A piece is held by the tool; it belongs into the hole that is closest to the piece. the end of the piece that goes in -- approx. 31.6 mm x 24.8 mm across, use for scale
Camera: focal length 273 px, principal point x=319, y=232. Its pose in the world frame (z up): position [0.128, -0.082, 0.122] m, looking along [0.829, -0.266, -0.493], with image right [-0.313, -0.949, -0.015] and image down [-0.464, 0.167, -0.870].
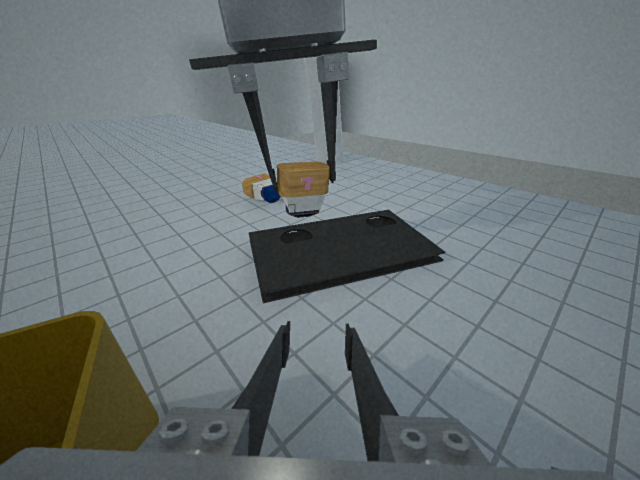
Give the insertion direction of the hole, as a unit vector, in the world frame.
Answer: [0.00, 0.00, -1.00]
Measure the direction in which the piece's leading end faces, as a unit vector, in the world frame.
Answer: [0.01, 0.06, -1.00]
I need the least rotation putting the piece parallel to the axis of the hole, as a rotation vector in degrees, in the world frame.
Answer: [-4, 1, 0]
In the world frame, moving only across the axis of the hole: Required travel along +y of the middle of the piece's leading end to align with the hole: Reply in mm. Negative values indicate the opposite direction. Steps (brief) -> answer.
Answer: Move right ≈ -7.1 mm, along [-0.23, -0.97, 0.00]
Move farther from the camera ≈ 2.0 mm, along [0.97, -0.23, 0.00]
y: -7.1 × -0.97 + 2.0 × -0.23 = 6.4 mm
So: 6.4
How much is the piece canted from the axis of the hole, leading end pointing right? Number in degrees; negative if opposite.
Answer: -4
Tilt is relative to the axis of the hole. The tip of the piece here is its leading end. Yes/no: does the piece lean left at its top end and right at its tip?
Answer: no
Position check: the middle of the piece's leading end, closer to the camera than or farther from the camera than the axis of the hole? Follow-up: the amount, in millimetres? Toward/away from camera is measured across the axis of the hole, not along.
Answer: 2.0 mm closer
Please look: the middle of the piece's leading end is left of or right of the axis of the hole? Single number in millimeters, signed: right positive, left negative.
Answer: 7.1
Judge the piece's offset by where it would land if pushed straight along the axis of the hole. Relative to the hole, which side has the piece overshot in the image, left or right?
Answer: Right
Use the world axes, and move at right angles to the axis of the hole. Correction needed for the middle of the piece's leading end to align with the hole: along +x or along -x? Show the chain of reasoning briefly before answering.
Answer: Move right ≈ -7.1 mm, along [-0.23, -0.97, 0.00]
Move farther from the camera ≈ 2.0 mm, along [0.97, -0.23, 0.00]
x: -7.1 × -0.23 + 2.0 × 0.97 = 3.6 mm
So: +x
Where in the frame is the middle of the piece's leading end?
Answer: x=302, y=215
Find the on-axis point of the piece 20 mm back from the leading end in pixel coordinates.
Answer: x=302, y=195
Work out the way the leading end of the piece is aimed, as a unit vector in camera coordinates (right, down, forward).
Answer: [-0.05, 0.87, 0.49]
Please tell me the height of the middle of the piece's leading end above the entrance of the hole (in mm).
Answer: 24.3
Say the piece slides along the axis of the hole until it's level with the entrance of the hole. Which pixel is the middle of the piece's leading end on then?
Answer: x=303, y=237
